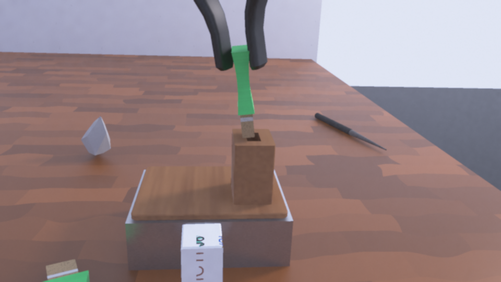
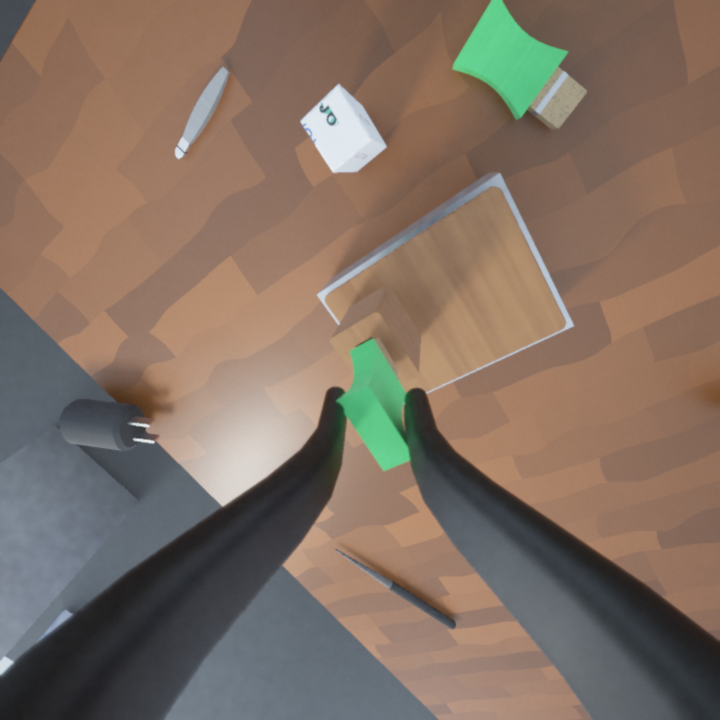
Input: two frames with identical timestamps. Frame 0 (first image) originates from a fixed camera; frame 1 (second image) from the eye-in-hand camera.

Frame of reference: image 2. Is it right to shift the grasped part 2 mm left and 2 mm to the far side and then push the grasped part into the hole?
No. Swing the grasped part's tail end 4° left and 6° to the far side, pivoting on its tip. Roll it 4° counterclockwise, as seen from its tail end. Then make that move, and push it straight in.
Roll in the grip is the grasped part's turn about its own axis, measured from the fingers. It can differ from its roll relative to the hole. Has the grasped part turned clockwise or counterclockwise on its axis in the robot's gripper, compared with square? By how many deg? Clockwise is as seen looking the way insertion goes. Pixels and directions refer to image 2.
counterclockwise, 31°
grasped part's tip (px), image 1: [248, 133]
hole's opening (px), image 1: [252, 136]
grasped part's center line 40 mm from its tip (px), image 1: [240, 56]
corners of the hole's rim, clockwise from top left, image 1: [245, 132], [258, 132], [261, 141], [247, 141]
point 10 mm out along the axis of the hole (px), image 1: [253, 118]
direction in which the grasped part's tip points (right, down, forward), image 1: [0.09, 0.93, 0.35]
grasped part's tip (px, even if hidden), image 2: [380, 356]
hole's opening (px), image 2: [374, 357]
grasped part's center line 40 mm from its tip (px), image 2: [376, 421]
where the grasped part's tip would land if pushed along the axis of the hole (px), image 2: [380, 354]
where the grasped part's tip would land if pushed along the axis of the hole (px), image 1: [248, 136]
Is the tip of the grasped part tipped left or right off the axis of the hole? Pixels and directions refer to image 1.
right
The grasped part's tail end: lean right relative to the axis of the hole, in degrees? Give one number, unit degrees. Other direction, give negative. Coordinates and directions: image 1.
-7
